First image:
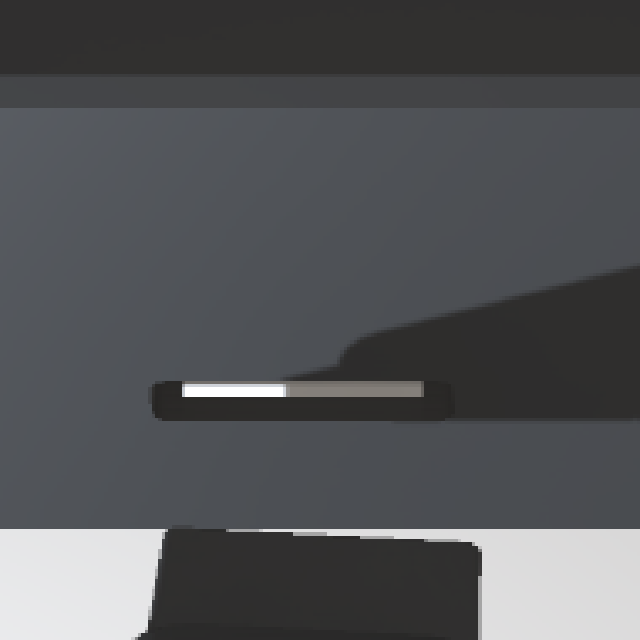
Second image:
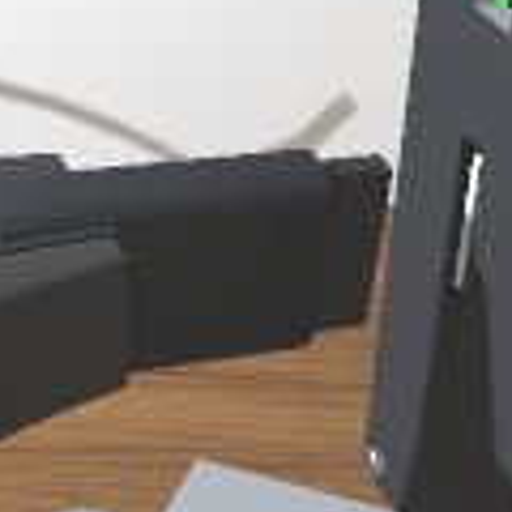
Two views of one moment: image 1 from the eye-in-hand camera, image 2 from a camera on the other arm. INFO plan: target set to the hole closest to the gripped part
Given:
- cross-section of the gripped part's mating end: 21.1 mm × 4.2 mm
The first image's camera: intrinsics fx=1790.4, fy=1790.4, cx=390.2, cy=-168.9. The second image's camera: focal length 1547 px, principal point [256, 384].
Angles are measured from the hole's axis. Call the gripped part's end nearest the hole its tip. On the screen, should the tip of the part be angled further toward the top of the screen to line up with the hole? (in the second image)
Yes
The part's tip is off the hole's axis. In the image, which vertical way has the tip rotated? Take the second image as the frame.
Down
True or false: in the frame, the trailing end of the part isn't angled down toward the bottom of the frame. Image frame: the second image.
True
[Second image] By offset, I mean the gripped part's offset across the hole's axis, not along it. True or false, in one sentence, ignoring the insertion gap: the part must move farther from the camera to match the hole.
False, it must not move farther from the camera.
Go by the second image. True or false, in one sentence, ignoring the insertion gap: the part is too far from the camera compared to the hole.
True, it is too far from the camera.
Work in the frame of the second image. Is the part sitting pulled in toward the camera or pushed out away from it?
Pushed out away from the camera, 2.7 mm.
